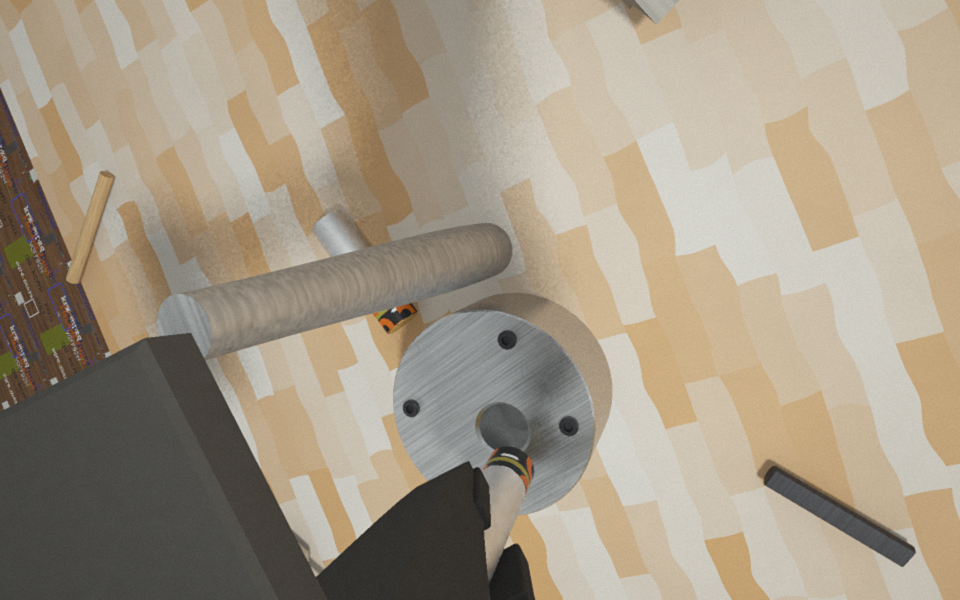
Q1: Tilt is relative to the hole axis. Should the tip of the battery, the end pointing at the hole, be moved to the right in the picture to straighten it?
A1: Yes
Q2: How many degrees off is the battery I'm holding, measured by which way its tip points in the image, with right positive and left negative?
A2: -3°
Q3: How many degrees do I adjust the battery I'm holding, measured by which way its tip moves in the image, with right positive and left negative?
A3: 3°
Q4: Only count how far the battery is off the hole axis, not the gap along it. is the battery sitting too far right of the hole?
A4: yes
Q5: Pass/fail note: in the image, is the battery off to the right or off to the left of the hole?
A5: Off to the right
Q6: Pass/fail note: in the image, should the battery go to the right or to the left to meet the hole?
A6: To the left
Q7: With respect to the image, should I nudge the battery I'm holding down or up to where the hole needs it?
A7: up
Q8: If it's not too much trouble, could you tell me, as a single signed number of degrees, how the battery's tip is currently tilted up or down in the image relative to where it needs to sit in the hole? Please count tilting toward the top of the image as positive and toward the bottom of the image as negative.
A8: +6°
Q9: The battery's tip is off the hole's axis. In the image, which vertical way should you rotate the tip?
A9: Down
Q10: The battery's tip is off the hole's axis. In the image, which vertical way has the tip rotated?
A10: Up
